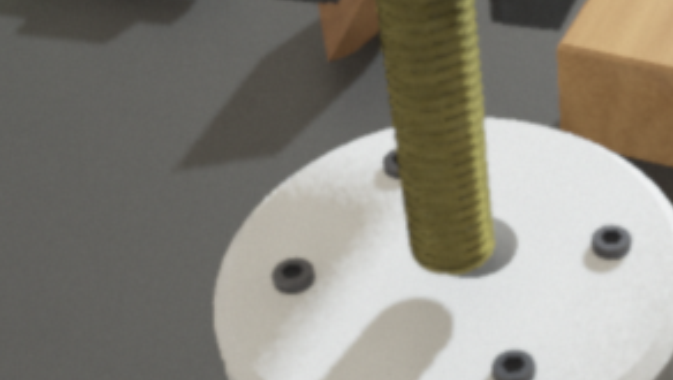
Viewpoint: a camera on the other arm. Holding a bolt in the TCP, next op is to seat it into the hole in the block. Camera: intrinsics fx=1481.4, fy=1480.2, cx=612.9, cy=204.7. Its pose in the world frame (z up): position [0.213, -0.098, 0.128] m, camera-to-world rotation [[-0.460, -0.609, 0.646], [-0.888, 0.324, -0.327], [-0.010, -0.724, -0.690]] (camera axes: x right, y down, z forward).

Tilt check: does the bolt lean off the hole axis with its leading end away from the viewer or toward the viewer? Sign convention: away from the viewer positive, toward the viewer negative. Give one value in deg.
-1

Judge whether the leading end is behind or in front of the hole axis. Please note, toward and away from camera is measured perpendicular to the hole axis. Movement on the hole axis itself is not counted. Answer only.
in front

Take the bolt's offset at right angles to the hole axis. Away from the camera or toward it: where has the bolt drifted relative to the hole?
Toward it

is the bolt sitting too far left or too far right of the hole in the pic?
too far left

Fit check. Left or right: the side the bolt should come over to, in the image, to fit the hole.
Right

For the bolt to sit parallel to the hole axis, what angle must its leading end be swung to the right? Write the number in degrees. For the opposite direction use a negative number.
0

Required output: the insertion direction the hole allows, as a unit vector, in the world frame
[0.00, 0.00, -1.00]

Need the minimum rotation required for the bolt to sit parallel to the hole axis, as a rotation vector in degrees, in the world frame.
[-1, -1, 0]

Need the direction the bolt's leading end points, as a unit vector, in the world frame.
[-0.01, 0.01, -1.00]

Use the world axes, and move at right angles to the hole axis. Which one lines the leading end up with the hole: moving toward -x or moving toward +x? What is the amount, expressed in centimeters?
+x, 0.3 cm
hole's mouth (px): (472, 245)
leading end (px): (452, 247)
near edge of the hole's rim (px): (476, 278)
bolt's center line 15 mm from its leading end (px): (438, 121)
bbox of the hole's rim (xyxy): [426, 214, 518, 278]
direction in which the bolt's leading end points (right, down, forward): [0.00, 0.74, 0.68]
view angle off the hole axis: 45 degrees

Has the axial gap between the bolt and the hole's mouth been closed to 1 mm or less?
no
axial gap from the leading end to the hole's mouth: 0.4 cm
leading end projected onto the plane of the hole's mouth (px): (455, 276)
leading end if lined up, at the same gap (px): (469, 217)
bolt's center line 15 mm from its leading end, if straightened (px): (437, 123)
